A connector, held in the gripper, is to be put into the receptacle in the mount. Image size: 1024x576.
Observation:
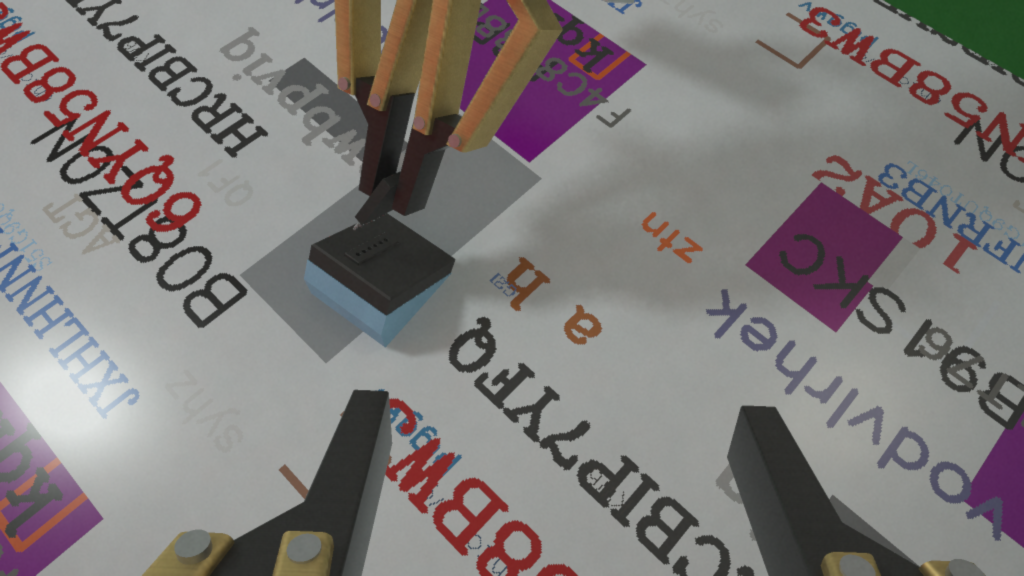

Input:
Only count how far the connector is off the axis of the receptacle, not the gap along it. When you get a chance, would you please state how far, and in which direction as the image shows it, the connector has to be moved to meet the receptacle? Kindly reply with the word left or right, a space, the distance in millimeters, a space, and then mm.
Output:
right 3.7 mm
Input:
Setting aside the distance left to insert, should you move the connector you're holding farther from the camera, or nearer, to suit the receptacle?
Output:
Nearer
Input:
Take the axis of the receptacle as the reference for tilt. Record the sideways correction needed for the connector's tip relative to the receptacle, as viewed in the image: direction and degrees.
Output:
Right, 17°
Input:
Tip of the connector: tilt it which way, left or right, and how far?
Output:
17° to the right
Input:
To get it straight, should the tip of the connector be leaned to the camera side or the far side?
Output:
Lean it 13° to the camera side.
